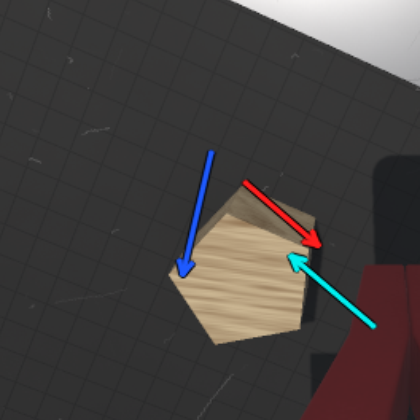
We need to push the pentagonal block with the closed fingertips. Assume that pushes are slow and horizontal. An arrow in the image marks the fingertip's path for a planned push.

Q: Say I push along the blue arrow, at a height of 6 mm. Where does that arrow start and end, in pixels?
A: From [211, 152] to [182, 274]

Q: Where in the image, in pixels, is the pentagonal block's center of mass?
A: [250, 264]

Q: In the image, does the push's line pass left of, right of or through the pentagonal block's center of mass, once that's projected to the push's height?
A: Left of it

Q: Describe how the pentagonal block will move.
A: It slides, and turns counterclockwise by about 25° (seen from above).
